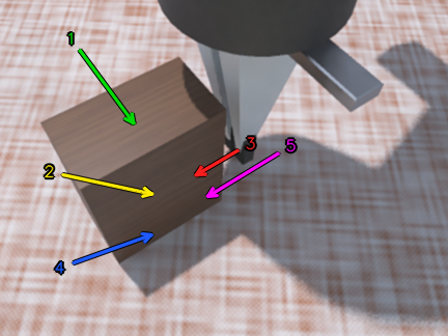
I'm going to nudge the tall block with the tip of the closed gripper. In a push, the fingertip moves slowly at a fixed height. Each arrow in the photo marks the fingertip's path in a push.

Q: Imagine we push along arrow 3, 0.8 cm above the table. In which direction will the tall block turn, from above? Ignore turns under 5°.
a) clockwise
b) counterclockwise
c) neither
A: c
